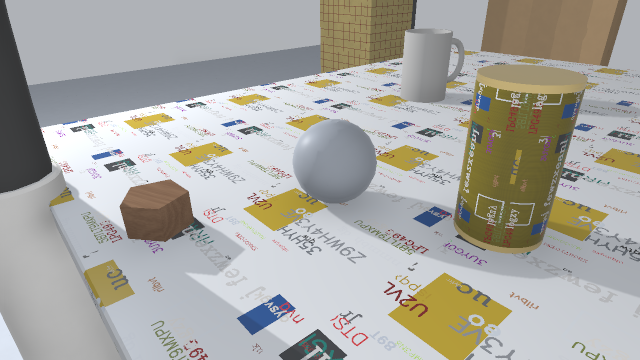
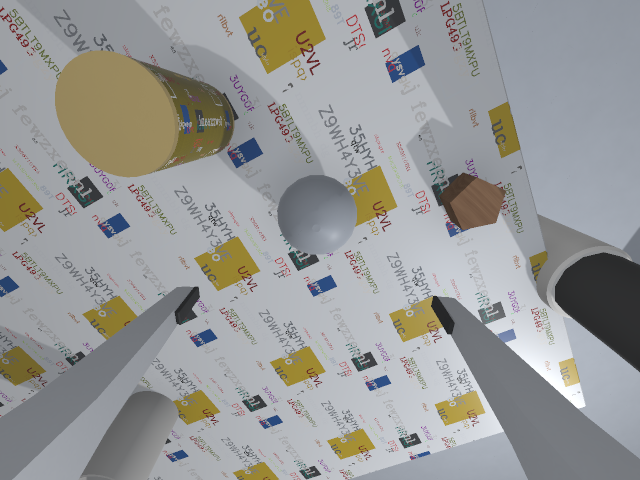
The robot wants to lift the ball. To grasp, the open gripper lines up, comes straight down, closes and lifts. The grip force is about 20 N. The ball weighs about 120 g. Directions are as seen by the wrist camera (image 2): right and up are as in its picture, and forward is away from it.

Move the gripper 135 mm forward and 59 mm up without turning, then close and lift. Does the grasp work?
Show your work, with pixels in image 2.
Open fingertips: [263, 195] and [372, 200]
Their height above the table: 52 mm
Way in: clear.
The fingers overlap it by 17 mm from their tips.
They meet a corner or a slope.
That's too steep for friction to hold.
Answer: No

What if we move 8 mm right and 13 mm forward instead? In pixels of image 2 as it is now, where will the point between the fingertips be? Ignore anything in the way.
[333, 290]

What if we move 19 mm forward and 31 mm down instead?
[316, 353]

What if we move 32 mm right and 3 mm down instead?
[394, 304]
